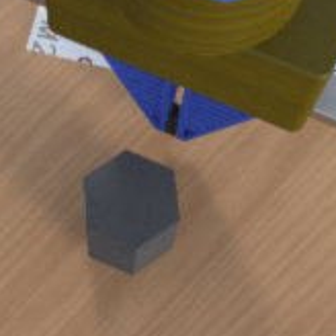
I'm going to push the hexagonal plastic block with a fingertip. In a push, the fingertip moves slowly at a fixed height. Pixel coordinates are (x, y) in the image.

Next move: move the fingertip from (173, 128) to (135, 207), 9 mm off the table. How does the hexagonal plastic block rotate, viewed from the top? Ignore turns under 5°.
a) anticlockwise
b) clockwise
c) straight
c
